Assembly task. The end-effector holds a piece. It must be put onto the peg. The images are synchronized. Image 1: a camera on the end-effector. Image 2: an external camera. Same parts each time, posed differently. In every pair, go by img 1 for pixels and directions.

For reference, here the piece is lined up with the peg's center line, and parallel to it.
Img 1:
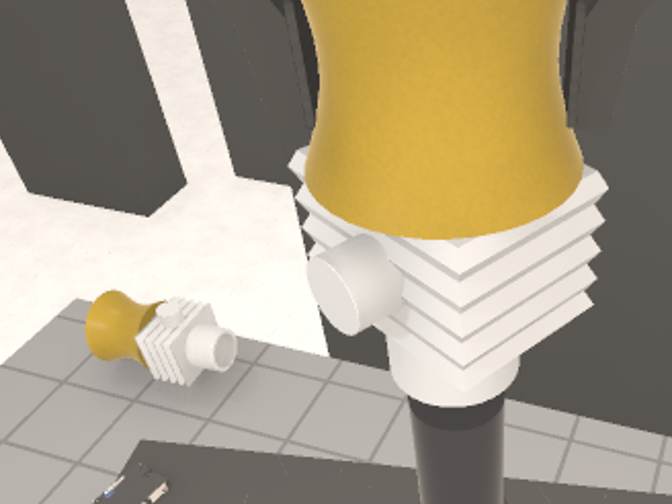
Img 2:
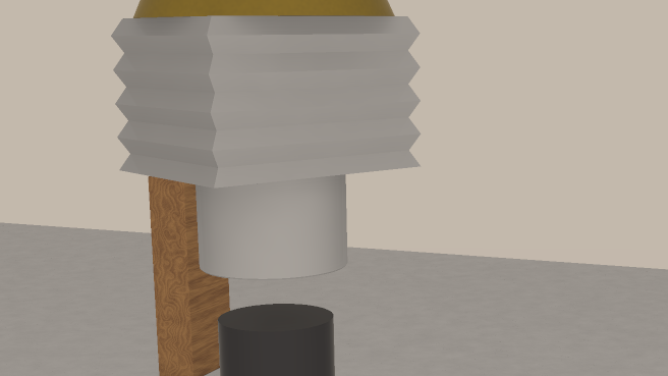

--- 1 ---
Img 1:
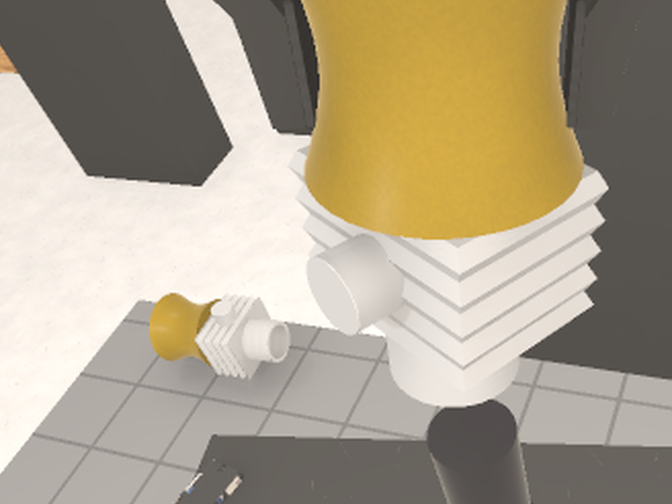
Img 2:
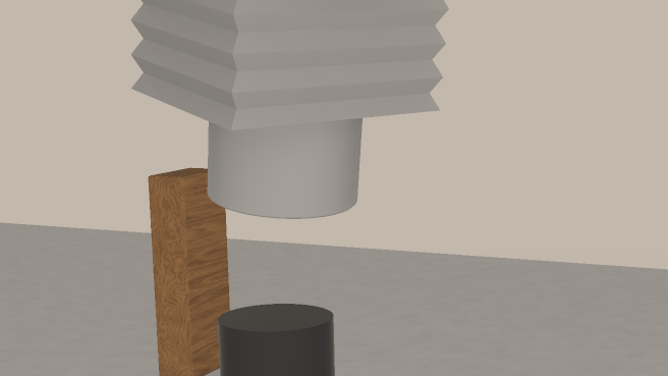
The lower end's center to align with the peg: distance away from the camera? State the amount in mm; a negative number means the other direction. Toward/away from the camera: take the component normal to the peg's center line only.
-2

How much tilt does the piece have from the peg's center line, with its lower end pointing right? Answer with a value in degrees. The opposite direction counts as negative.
-9

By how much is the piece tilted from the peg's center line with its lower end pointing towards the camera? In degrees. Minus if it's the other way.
4

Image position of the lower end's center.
(454, 361)

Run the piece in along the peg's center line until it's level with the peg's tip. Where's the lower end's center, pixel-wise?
(471, 425)

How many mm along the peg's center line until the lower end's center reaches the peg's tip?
23 mm
